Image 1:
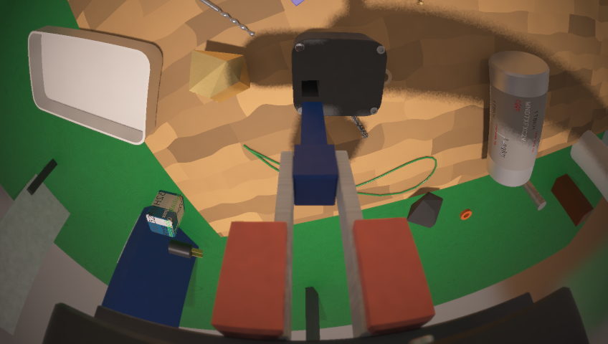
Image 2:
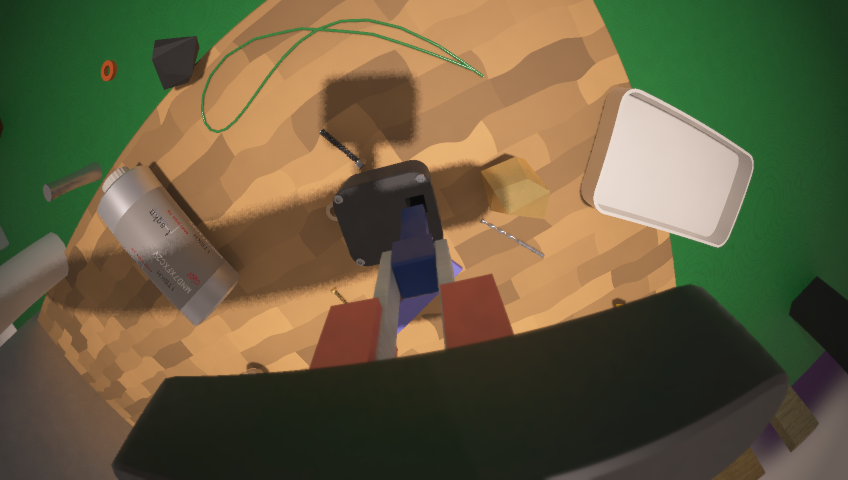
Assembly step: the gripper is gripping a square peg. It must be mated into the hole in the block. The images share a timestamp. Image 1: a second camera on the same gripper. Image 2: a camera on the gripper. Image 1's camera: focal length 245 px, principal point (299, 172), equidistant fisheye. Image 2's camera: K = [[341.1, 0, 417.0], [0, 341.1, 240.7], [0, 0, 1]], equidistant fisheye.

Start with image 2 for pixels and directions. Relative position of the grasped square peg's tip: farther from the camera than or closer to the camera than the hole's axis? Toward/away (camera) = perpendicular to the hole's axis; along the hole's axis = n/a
Closer
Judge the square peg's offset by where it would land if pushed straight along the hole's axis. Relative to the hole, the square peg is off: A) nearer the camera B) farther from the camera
A
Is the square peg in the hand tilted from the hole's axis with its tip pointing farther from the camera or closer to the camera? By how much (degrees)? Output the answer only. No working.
Farther, 1.0°
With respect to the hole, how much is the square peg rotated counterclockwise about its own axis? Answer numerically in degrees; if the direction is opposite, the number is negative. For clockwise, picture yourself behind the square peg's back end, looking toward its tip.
-0.3
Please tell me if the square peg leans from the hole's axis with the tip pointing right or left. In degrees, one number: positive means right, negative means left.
-1.1
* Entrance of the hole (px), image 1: (310, 88)
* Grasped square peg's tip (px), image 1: (312, 110)
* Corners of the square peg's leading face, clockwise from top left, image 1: (302, 101), (322, 101), (321, 119), (302, 119)
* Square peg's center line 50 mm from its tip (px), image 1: (314, 165)
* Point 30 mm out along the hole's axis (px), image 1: (312, 107)
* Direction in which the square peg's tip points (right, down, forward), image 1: [0.02, -0.65, 0.76]
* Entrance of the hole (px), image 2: (416, 205)
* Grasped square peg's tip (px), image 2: (415, 216)
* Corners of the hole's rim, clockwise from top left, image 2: (404, 198), (423, 194), (428, 212), (409, 216)
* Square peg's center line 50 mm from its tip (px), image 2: (416, 259)
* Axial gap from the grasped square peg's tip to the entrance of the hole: 27.6 mm
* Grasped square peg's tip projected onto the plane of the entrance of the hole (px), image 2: (415, 200)
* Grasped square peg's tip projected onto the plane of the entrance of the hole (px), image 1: (310, 93)
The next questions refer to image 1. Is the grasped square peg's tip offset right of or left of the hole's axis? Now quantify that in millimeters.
Left, 0.5 mm
